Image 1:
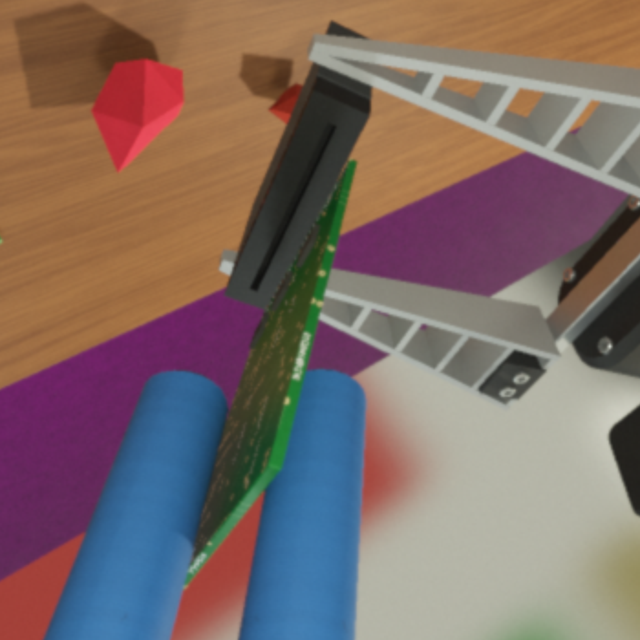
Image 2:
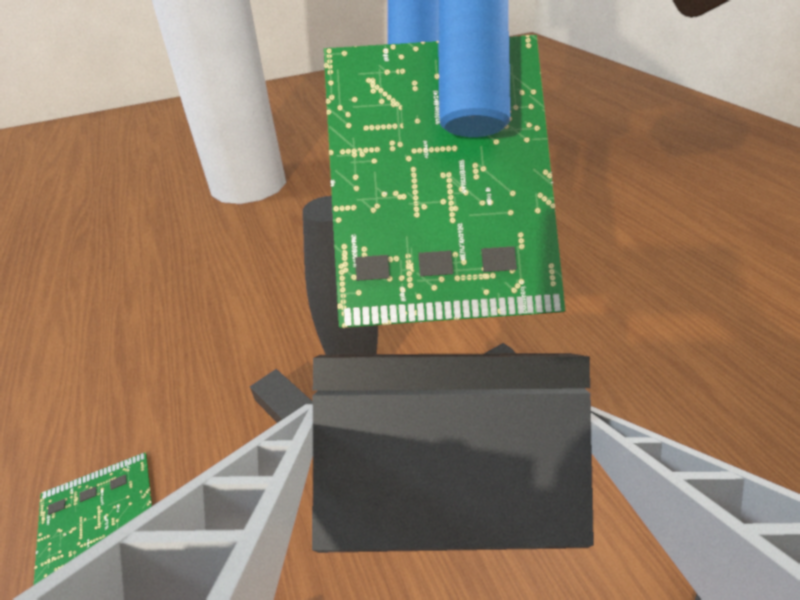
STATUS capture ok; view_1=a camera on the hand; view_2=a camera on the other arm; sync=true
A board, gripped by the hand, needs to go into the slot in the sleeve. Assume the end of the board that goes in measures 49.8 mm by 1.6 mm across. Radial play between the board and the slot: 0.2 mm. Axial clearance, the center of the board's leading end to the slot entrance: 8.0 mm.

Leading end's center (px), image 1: x=305, y=245
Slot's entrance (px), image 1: x=288, y=216
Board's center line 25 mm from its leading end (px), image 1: x=278, y=330
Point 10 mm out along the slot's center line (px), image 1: x=282, y=243
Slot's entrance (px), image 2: x=448, y=355
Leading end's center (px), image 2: x=452, y=320
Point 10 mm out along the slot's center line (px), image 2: x=448, y=311
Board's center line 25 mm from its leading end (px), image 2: x=443, y=209
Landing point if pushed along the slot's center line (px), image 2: x=452, y=356
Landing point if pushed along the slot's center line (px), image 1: x=309, y=223
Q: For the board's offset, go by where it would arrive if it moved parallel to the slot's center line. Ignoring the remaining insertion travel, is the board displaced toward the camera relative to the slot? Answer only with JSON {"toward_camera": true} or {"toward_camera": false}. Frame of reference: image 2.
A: {"toward_camera": true}
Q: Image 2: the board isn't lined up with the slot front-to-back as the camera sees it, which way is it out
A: forward, toward the camera
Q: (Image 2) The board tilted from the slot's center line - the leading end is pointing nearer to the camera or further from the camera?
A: Nearer
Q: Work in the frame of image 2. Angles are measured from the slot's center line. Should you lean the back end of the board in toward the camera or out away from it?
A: toward
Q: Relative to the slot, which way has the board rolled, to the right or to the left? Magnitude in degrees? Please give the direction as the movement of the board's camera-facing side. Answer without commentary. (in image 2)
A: 1° left
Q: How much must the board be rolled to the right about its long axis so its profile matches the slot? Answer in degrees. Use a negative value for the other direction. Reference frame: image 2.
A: 1
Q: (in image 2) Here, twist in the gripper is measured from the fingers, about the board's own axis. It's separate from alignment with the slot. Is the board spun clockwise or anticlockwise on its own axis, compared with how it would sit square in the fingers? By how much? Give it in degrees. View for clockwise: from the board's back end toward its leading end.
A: 29° clockwise
